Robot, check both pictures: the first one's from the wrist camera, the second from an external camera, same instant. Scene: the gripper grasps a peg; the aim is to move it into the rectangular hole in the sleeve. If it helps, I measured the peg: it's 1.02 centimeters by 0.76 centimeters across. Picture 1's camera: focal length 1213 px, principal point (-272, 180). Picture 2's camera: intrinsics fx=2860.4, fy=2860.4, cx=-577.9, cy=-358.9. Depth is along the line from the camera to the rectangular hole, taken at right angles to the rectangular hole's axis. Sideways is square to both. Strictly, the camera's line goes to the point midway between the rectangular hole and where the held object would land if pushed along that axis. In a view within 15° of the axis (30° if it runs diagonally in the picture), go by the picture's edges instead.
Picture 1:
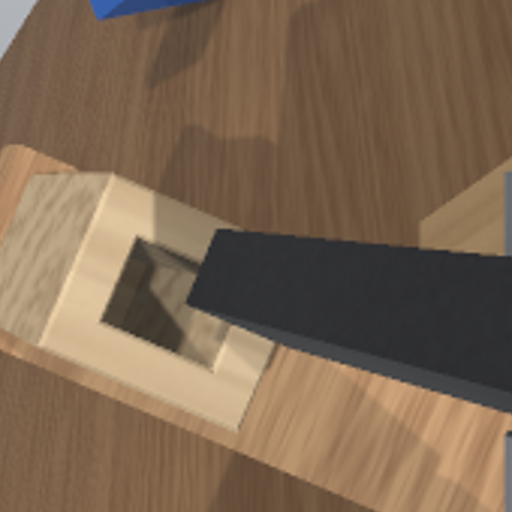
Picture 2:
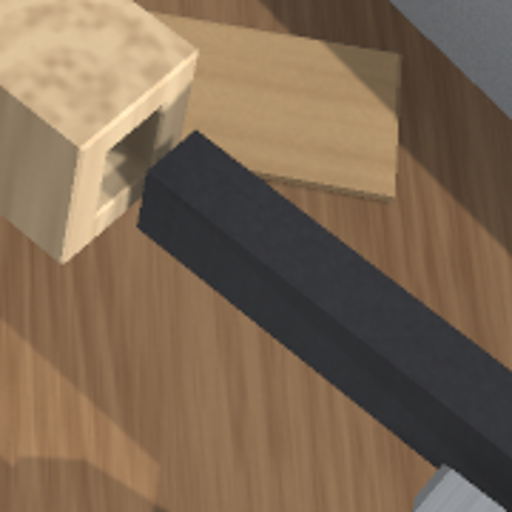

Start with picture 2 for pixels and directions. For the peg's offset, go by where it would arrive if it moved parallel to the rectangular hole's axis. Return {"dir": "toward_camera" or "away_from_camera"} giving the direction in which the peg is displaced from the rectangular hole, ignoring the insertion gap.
{"dir": "away_from_camera"}

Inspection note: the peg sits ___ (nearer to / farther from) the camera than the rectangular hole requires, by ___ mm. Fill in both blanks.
Farther from, 6 mm

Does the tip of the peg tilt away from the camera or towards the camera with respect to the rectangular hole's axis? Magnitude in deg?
0°

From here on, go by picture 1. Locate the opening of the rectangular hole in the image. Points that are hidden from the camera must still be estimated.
(176, 303)

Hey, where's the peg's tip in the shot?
(252, 287)

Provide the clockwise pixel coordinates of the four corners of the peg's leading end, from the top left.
(216, 228), (319, 271), (287, 347), (184, 304)

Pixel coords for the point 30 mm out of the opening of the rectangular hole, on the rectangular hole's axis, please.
(338, 348)

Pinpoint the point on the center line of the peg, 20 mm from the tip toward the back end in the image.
(367, 311)

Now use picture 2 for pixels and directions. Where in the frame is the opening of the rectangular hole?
(131, 160)

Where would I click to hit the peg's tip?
(165, 178)

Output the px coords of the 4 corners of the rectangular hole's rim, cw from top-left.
(108, 151), (165, 104), (152, 168), (97, 215)

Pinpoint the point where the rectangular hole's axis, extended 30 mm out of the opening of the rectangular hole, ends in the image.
(376, 353)

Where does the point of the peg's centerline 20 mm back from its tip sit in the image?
(324, 303)

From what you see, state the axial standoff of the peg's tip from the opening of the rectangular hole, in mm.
2

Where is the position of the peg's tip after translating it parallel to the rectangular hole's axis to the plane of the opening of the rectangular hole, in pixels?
(151, 167)

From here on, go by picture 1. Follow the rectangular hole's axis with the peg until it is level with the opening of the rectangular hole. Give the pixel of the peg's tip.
(243, 286)

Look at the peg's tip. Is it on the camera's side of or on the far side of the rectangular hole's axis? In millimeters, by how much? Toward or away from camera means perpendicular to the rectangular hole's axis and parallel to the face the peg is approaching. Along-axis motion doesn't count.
6 mm to the far side

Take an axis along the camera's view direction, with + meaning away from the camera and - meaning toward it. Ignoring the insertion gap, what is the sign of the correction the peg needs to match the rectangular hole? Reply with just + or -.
-
